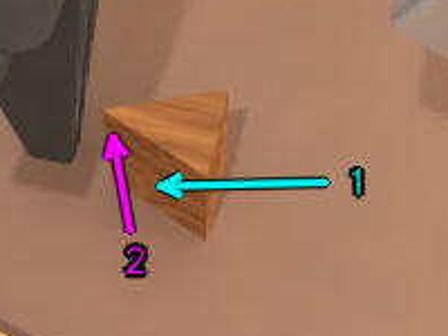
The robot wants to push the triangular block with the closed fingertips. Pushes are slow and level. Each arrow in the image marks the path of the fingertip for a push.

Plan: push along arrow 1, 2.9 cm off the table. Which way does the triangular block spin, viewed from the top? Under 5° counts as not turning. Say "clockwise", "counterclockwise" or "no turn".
clockwise
